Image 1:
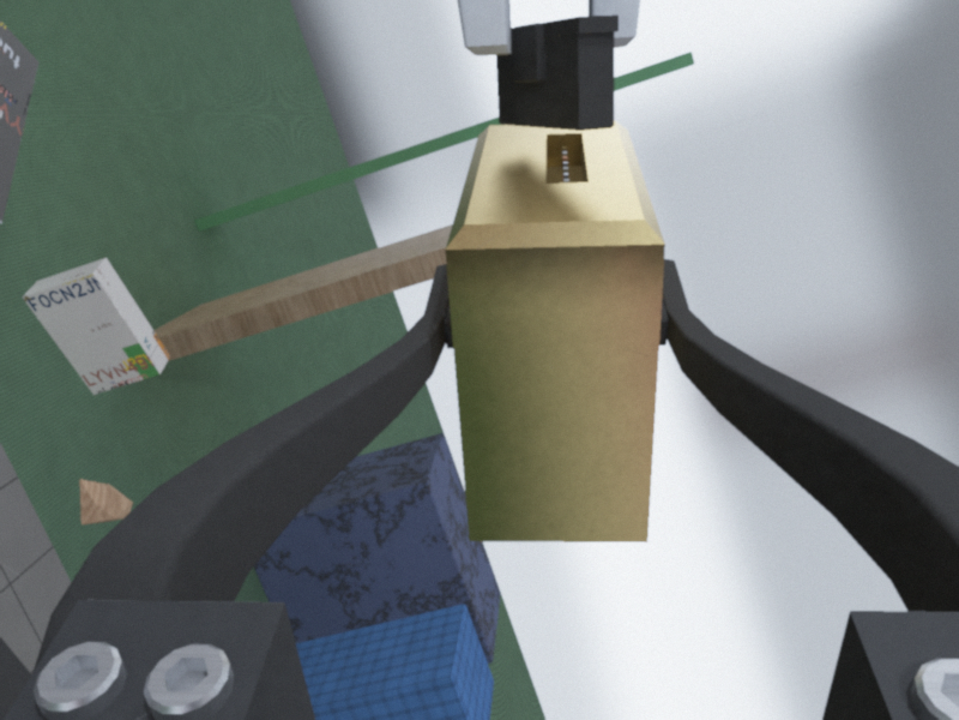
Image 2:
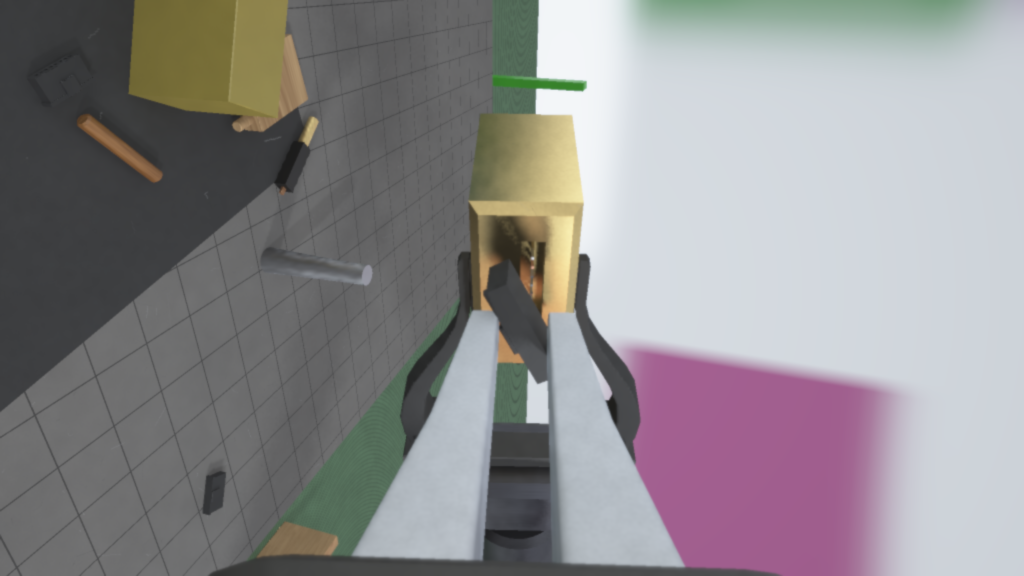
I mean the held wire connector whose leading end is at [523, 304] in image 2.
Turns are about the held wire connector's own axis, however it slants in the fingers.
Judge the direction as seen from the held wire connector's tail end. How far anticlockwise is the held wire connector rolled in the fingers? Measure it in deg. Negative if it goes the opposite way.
27.4

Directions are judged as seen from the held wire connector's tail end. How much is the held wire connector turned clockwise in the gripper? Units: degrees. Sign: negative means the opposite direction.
-27.4

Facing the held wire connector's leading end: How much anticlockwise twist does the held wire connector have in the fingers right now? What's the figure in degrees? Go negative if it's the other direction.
-27.4
